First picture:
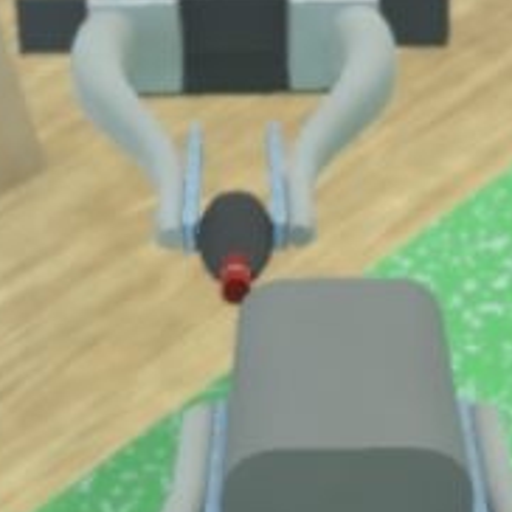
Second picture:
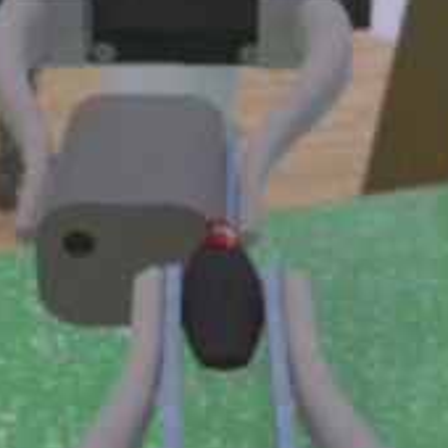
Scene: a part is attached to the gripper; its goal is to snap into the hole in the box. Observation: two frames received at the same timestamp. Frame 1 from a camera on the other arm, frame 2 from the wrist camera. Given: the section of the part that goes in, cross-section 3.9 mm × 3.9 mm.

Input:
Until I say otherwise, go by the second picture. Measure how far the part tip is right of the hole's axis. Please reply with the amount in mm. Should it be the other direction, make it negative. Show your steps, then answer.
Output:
Tip at [219, 229], hole at [78, 245]
Gap along the axis ≈ 2.0 mm
Pushed straight in, it lands at [219, 223]
Its miss has a component of 135.5 px right
Scale that way ≈ 7.02 px/mm
Offset = 135.5 / 7.02 = 19.3 mm
Answer: 19.3

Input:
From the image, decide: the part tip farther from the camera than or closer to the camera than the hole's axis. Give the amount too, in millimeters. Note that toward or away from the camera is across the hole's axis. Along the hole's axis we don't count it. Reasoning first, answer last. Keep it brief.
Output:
The second picture: tip at [219, 229], hole at [78, 245]
The first picture: tip at [235, 292], hole at [393, 325]
Let g be the gap along the axis, d the offset away from the second picture's camera, and s the offset to the right in the second picture
s ≈ 19.3 mm
In the second picture it looks -6.8 mm out along the axis: 0.49 g + 0.87 d - 0.09 s = -6.8
In the first picture it looks 6.5 mm out along the axis: 0.46 g - 0.89 d - 0.03 s = 6.5
Solving: g = 2.0 mm, d = -6.9 mm
Answer: Closer, 6.9 mm

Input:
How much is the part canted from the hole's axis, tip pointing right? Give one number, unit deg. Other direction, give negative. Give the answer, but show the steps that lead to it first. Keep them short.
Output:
Tip at [219, 229]
30 mm back along its center line: [223, 347]
If it were straight, that would be at [212, 344]
The difference has a component of 11.5 px right
At about 8.24 px/mm, that's 11.5 / 8.24 = 1.4 mm
Its tail end leans asin(1.4 / 30) = 3° that way, so its tip points left
Answer: -3

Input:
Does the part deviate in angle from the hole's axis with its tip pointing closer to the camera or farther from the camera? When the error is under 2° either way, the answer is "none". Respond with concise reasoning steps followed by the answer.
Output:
Tip at [219, 229]
30 mm back along its center line: [223, 347]
If it were straight, that would be at [212, 344]
The difference has a component of 1.8 px farther from the camera
At about 7.03 px/mm, that's 1.8 / 7.03 = 0.3 mm
Its tail end leans asin(0.3 / 30) = 1° that way, so its tip points closer to the camera
Answer: none
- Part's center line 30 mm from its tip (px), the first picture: [235, 205]
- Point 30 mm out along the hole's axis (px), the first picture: [383, 232]
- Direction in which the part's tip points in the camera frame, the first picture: [0.05, 0.45, -0.89]
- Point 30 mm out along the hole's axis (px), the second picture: [50, 359]
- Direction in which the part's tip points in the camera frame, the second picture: [0.00, -0.45, 0.89]
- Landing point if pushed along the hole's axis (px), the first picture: [235, 299]
